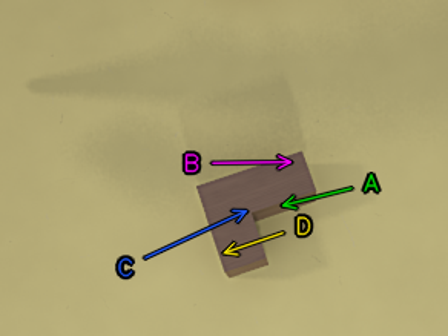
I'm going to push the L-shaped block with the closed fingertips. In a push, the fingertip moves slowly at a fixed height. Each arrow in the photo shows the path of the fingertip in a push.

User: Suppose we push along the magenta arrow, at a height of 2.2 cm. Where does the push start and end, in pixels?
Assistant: From (212, 163) to (290, 162)

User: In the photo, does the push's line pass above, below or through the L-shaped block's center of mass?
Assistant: Above it

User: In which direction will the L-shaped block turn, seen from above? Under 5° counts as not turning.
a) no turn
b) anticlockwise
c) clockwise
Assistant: c
